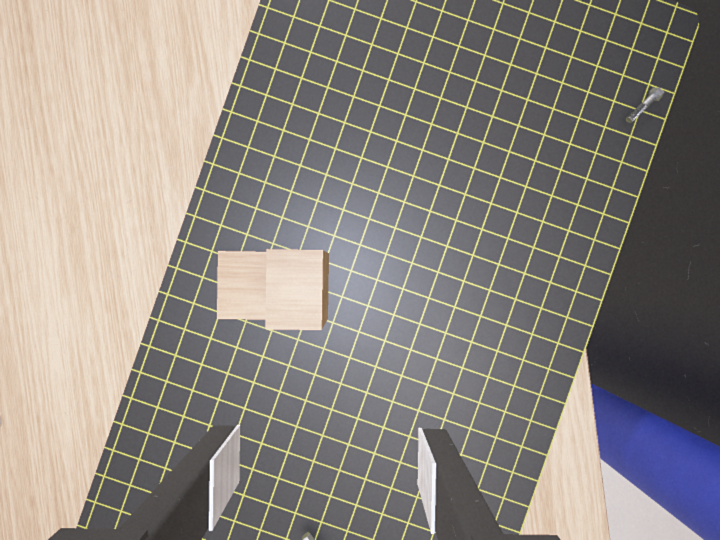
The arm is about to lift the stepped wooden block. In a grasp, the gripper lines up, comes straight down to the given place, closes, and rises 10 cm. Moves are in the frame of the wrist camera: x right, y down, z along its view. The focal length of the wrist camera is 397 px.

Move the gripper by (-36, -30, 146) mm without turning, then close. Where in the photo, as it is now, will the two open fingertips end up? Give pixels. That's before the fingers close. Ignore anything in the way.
(250, 326) and (343, 328)

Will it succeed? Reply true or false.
true
